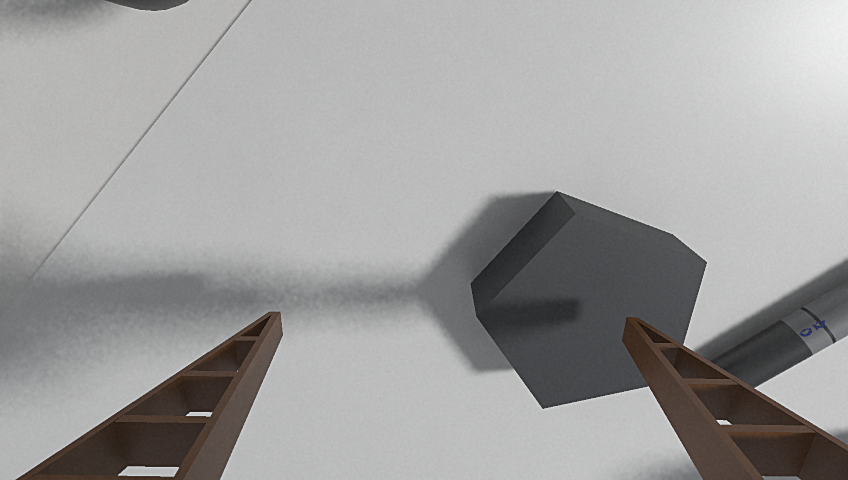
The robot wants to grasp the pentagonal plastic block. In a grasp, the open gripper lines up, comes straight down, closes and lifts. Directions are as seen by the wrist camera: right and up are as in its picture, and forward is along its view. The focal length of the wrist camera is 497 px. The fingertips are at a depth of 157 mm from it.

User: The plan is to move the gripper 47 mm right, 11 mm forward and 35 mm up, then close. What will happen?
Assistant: It slips out as the fingers close.

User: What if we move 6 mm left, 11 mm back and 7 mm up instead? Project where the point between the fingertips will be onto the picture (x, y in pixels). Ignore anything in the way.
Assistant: (433, 309)

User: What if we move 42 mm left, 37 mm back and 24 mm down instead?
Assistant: (286, 450)

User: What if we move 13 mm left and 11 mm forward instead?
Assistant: (413, 320)

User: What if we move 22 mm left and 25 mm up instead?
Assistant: (384, 247)

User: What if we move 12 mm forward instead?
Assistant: (451, 320)
